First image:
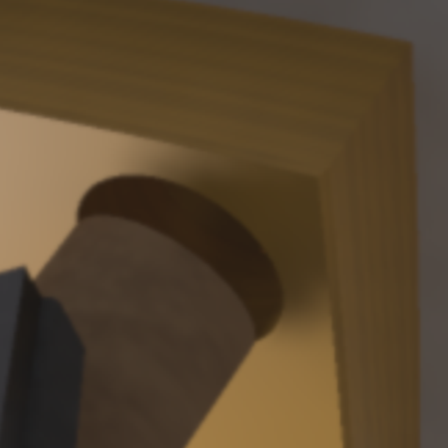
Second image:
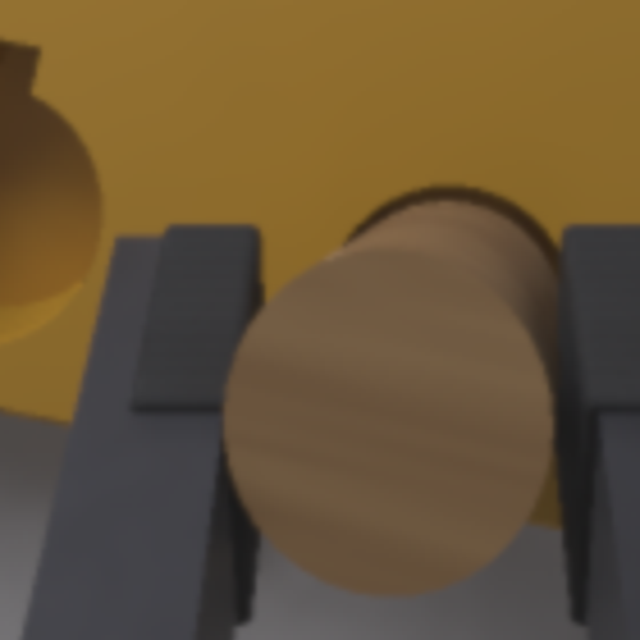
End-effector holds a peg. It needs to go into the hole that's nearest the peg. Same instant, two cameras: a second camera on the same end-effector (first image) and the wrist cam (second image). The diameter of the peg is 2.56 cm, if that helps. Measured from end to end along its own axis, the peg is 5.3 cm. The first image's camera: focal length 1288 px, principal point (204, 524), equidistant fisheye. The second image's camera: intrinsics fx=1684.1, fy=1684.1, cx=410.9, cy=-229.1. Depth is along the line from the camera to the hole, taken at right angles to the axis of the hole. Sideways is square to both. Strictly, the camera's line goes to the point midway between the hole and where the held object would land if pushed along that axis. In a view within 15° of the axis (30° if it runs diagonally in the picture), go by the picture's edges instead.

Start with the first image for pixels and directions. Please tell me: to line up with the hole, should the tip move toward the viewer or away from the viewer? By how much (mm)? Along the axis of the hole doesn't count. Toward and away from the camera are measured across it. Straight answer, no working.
Toward, 0.3 mm
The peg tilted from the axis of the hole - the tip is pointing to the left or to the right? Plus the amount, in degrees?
Right, 0.8°
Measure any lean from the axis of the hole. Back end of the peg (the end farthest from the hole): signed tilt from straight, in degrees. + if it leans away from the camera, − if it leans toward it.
9.3°
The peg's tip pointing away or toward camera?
toward
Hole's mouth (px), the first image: (177, 264)
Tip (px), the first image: (161, 290)
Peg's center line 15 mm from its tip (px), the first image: (91, 387)
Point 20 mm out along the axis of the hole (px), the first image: (93, 384)
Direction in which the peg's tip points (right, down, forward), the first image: [0.52, -0.80, 0.29]
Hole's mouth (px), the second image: (449, 313)
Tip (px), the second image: (447, 323)
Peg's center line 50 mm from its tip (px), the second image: (391, 411)
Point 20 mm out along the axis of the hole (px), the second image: (454, 365)
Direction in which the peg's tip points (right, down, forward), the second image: [0.11, 0.18, 0.98]
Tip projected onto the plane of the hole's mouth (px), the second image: (446, 313)
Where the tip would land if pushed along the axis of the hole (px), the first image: (178, 266)
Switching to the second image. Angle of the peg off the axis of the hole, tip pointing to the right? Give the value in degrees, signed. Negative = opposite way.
6.2
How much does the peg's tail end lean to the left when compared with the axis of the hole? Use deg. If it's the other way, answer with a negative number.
6.2
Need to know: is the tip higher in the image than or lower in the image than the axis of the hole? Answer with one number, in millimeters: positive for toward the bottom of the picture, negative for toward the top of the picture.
0.0
